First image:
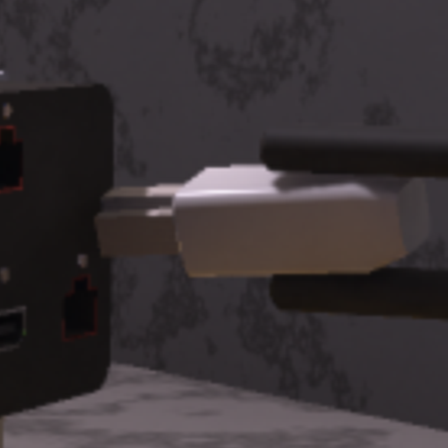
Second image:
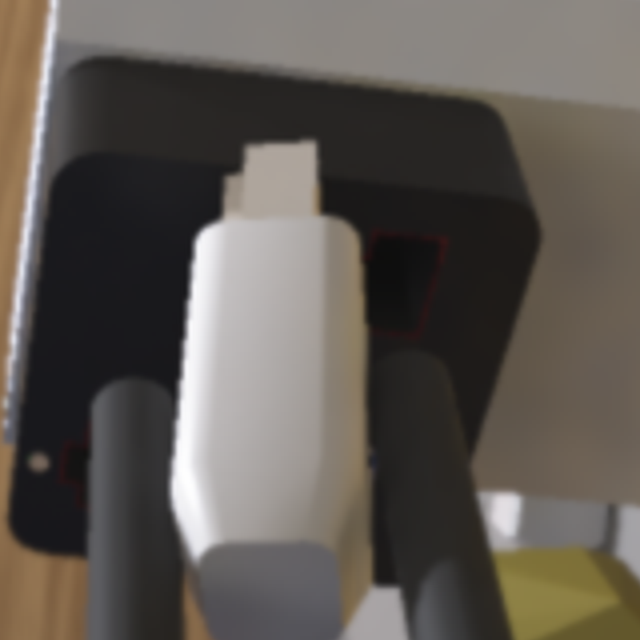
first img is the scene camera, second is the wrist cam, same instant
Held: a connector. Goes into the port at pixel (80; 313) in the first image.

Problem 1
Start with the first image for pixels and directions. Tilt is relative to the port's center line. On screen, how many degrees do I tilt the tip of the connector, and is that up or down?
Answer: 4°, up

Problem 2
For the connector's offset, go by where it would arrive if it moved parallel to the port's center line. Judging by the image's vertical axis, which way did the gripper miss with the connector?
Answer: Up

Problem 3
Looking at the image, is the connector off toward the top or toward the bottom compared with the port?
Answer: It's off toward the top of the image.

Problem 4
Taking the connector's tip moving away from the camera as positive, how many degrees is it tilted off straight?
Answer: 4°

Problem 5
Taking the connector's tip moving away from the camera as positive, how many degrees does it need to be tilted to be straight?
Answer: -4°

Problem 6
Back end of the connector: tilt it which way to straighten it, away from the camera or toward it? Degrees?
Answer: Away from the camera, 4°

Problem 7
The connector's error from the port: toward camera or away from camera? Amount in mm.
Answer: Away from camera, 8.6 mm.

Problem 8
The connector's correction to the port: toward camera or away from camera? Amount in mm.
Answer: Toward camera, 8.6 mm.

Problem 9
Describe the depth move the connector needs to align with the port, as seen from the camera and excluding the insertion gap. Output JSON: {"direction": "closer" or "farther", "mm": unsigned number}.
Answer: {"direction": "closer", "mm": 8.6}

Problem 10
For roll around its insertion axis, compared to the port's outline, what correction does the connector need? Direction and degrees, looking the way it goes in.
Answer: Clockwise 15°
